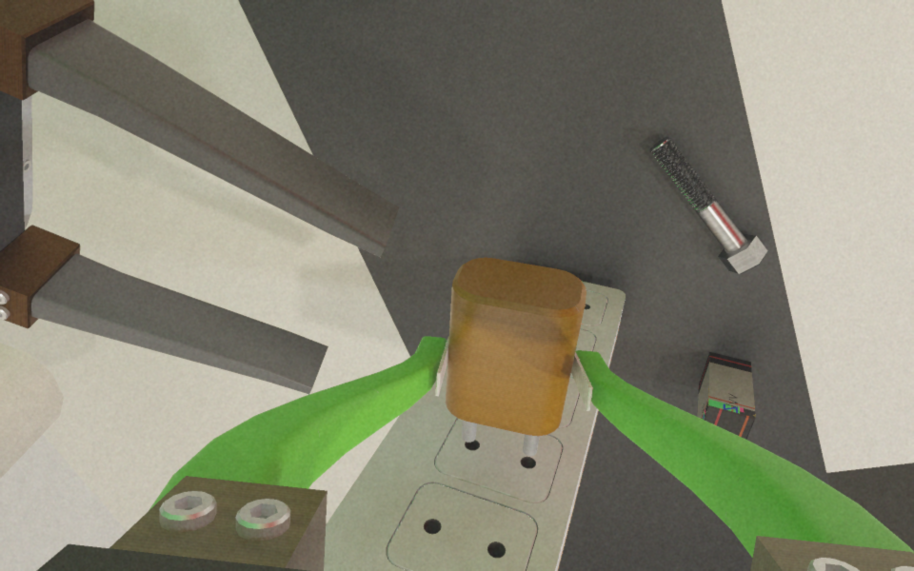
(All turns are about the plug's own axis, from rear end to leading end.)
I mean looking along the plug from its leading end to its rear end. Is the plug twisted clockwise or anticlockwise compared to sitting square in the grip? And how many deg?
anticlockwise, 8.9°
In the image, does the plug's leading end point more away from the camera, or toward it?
away
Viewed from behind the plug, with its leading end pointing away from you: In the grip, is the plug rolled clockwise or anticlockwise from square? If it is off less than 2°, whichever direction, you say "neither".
clockwise
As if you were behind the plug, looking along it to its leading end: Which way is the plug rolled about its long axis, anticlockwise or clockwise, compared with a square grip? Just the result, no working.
clockwise
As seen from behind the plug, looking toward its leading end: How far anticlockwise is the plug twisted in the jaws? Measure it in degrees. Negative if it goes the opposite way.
-8.9
